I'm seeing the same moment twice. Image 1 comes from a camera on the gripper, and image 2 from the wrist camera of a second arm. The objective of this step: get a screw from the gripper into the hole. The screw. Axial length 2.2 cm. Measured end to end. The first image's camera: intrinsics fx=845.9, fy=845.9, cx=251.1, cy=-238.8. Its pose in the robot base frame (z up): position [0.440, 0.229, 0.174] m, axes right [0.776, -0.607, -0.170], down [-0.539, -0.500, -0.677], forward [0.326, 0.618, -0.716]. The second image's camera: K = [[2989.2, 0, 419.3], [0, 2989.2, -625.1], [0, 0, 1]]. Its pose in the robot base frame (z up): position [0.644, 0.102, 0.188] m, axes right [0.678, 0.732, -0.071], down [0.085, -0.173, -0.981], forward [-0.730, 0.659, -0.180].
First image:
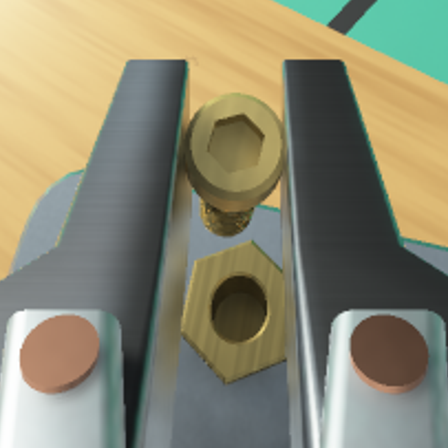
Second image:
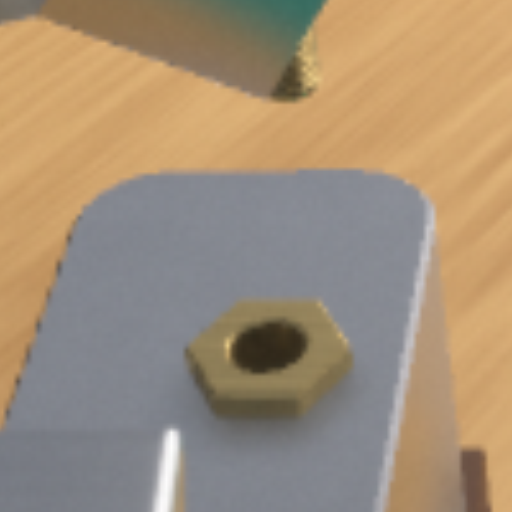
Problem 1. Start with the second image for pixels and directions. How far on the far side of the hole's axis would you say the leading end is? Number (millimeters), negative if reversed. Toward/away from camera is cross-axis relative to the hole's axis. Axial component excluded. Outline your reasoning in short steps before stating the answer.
Leading end at (288, 83), hole at (266, 344)
Gap along the axis ≈ 27.4 mm
Pushed straight in, it lands at (319, 329)
Its miss has a component of 6.6 px away from the camera
Scale that way ≈ 6.77 px/mm
Offset = 6.6 / 6.77 = 1.0 mm
Final answer: 1.0
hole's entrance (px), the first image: (239, 307)
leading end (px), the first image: (226, 207)
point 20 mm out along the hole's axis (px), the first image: (237, 275)
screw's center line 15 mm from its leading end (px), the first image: (232, 165)
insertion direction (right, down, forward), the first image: [0.00, 0.66, 0.75]
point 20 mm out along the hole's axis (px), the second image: (243, 166)
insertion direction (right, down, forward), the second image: [0.09, 0.93, 0.35]
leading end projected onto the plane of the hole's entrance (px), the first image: (231, 262)

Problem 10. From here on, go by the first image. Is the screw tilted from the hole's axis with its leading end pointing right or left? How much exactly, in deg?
4° left

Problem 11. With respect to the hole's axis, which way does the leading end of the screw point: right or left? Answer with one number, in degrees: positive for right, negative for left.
-4

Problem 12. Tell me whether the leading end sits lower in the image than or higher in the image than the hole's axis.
higher

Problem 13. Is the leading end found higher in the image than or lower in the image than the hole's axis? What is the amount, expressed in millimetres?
5.1 mm higher
